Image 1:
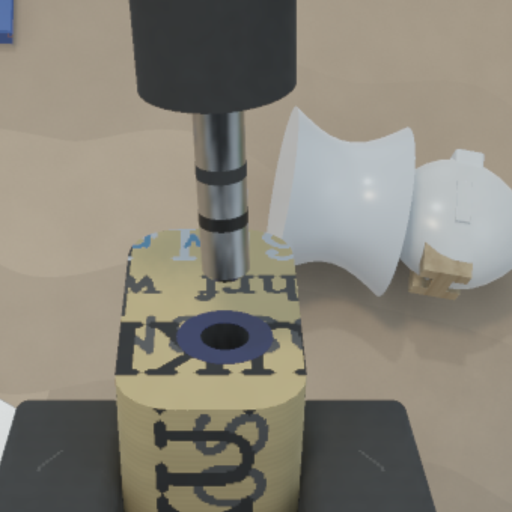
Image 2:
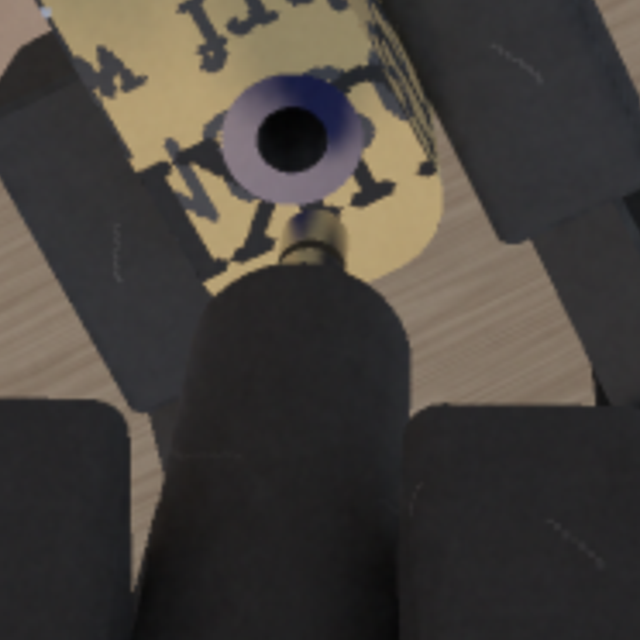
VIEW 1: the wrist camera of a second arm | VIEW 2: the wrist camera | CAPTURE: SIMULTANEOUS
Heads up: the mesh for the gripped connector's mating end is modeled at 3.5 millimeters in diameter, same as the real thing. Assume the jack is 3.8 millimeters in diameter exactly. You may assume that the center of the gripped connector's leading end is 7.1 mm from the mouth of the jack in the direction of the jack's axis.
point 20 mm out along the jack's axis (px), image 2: (293, 309)
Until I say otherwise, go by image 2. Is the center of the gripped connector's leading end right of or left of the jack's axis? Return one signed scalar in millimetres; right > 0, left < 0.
1.2
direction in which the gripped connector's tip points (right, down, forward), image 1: [0.05, 0.79, 0.61]
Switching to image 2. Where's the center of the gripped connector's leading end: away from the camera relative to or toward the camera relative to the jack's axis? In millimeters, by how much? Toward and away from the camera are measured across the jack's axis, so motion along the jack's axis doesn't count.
2.3 mm away
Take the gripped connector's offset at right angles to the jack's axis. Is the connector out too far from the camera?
Yes
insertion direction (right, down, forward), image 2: [-0.01, -0.50, 0.87]
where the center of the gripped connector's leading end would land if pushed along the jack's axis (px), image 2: (314, 179)
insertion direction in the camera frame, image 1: [0.00, 0.77, 0.63]
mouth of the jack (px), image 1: (224, 336)
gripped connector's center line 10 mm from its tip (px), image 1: (219, 142)
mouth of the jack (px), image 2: (292, 139)
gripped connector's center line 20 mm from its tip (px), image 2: (293, 425)
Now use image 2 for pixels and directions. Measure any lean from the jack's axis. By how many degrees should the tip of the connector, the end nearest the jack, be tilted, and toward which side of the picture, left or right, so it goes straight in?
3° to the left
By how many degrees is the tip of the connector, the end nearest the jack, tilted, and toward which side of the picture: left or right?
3° to the right
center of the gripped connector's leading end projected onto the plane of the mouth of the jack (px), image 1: (225, 355)
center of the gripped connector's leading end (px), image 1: (226, 274)
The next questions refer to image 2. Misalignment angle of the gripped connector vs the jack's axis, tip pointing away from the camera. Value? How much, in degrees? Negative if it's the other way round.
0
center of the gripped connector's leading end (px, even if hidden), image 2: (315, 235)
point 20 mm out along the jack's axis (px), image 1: (227, 87)
